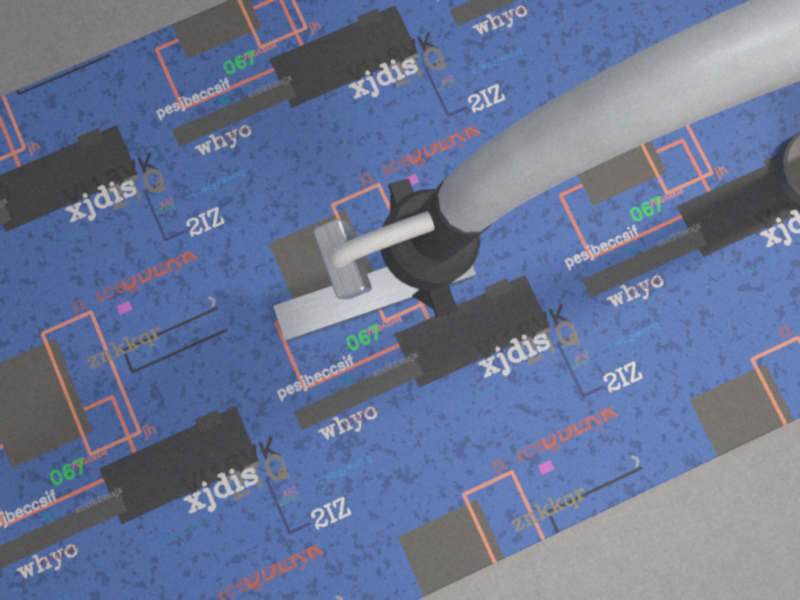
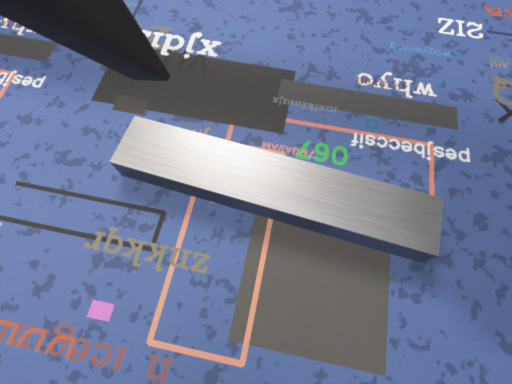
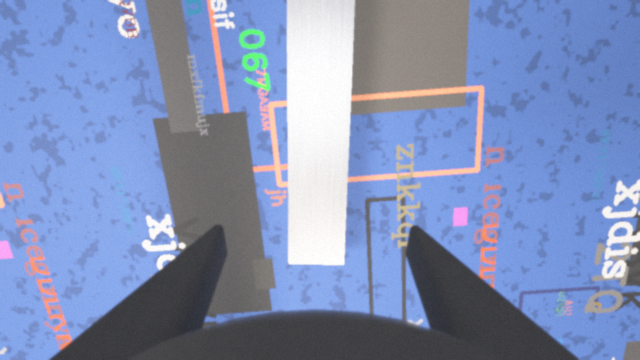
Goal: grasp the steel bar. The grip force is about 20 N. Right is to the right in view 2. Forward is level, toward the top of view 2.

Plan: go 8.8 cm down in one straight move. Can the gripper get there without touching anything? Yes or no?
Yes
